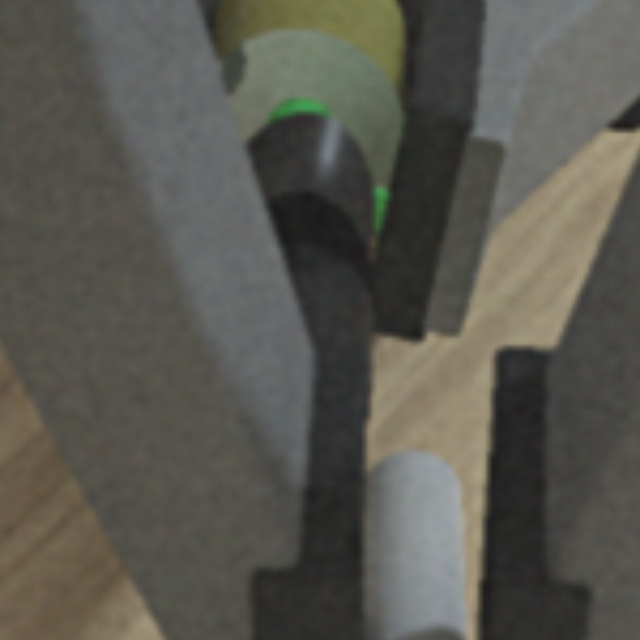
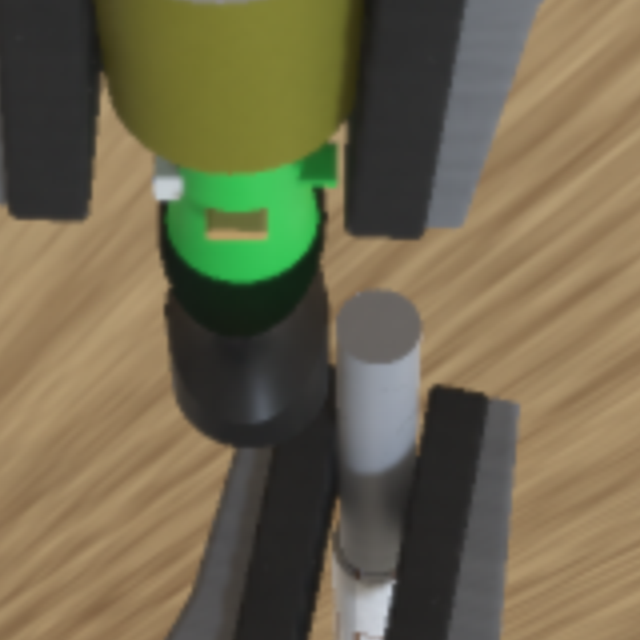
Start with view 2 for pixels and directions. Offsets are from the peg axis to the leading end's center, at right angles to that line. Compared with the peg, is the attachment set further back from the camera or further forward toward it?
Further forward
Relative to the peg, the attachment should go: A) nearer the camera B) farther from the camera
B
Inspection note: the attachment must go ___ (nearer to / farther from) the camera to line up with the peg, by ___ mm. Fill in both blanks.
Farther from, 5 mm
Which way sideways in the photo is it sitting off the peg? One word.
left
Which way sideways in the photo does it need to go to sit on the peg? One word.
right
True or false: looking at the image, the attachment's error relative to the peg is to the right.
False
